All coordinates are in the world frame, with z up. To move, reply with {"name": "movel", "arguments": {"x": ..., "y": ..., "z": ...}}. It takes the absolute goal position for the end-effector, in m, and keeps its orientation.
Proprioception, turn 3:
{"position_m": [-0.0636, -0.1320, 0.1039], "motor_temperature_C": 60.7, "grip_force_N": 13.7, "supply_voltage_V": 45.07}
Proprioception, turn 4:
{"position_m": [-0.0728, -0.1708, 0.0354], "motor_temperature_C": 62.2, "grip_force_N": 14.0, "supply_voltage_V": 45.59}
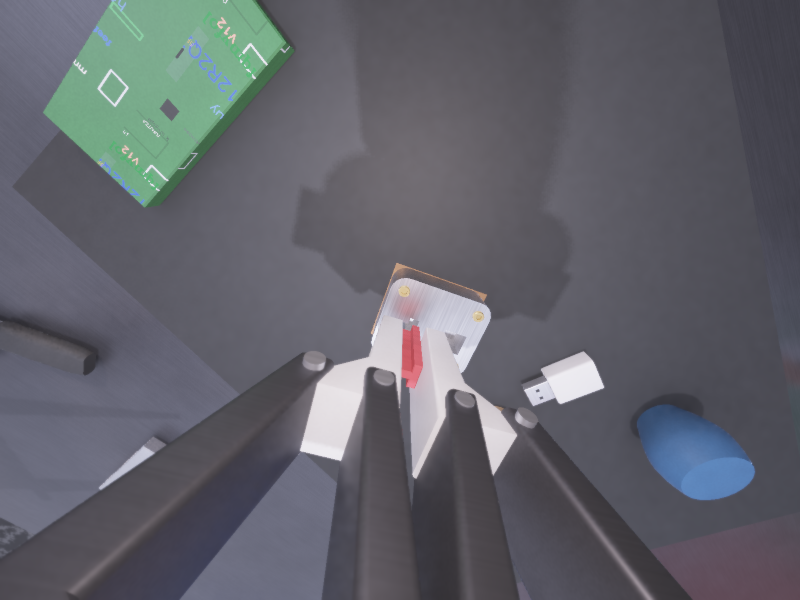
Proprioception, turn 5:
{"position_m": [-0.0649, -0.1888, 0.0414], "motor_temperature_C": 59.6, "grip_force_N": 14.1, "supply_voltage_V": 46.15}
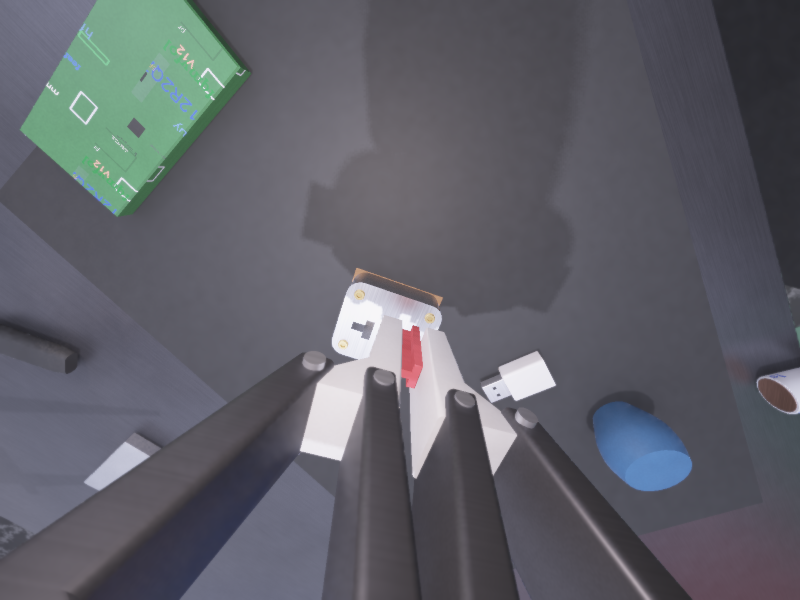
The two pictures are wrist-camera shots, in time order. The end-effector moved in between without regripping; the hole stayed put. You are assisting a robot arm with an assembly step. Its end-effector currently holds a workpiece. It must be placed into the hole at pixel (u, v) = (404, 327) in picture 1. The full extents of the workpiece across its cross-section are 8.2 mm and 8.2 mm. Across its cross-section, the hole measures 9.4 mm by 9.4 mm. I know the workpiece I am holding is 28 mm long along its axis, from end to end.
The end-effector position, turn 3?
[-0.0636, -0.1320, 0.1039]
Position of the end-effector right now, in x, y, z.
[-0.0649, -0.1888, 0.0414]
